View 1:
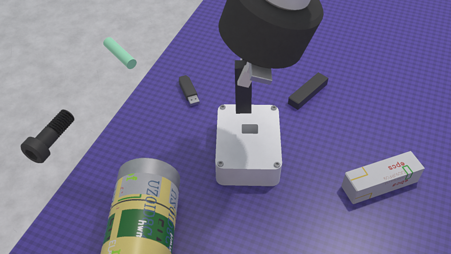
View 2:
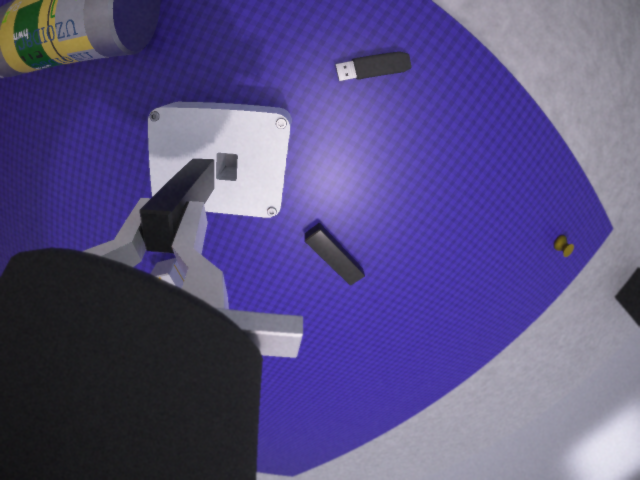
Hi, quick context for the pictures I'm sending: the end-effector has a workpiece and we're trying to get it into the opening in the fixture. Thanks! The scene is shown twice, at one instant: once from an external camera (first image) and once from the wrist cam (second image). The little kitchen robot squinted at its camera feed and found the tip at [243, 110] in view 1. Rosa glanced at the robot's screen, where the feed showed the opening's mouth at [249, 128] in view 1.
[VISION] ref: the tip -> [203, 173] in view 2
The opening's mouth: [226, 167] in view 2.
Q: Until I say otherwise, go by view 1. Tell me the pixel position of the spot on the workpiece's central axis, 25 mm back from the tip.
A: [243, 92]

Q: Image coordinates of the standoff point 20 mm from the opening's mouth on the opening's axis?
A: [250, 116]

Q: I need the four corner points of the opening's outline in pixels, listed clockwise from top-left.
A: [241, 124], [257, 124], [258, 133], [241, 133]

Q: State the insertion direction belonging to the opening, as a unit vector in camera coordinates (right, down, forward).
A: [0.01, 0.66, 0.75]

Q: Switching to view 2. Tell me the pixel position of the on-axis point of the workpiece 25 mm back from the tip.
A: [189, 191]

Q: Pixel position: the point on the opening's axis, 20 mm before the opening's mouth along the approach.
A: [218, 177]

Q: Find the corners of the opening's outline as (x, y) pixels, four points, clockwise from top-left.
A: [216, 152], [238, 154], [236, 181], [215, 179]

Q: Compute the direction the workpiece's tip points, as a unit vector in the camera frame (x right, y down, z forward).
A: [-0.09, -0.51, 0.86]

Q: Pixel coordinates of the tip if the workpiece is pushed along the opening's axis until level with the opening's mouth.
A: [220, 154]

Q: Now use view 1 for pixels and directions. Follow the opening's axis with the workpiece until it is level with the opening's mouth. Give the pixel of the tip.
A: [242, 131]

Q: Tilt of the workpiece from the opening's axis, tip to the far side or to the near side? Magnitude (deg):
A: 1.4° to the near side

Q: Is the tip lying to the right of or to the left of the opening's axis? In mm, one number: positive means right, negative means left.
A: -7.7

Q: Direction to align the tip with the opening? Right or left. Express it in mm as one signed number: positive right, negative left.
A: 7.7

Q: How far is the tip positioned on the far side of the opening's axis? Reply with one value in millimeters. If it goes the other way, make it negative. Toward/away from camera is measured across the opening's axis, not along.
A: -4.8

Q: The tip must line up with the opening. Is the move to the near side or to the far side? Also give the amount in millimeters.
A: 4.8 mm to the far side

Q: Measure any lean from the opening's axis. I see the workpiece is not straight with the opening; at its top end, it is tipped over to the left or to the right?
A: It is tipped to the left.

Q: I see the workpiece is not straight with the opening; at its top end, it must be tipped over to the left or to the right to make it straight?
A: It must be tipped to the right.

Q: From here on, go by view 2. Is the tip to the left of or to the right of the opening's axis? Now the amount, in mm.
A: 3.2 mm left

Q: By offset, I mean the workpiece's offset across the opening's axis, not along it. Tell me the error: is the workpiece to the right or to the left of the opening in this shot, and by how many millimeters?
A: To the left, 3.2 millimeters

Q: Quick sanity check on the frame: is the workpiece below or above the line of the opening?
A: Above
